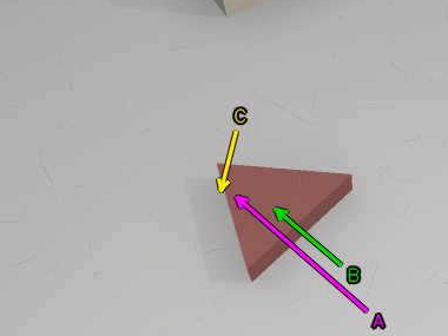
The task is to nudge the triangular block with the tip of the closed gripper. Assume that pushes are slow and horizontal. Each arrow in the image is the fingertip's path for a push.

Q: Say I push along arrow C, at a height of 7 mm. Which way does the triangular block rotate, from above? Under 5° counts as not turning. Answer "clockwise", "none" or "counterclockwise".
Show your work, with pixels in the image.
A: The push goes from (235, 131) to (221, 190).
In the image, it goes mostly down.
The center of mass is at (273, 207).
The push's line passes left of the center of mass.
Pushing down, left of the center of mass, turns it counterclockwise.
Answer: counterclockwise
